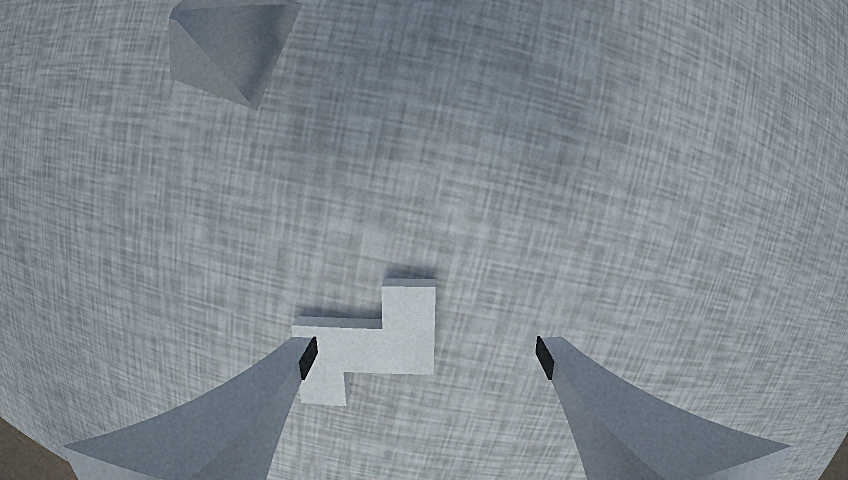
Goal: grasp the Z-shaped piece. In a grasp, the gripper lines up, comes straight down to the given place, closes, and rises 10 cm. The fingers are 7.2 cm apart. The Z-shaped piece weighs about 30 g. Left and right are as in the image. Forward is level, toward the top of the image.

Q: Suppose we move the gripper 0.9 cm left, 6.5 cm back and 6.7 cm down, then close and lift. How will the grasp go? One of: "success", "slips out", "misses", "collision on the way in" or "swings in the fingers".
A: collision on the way in
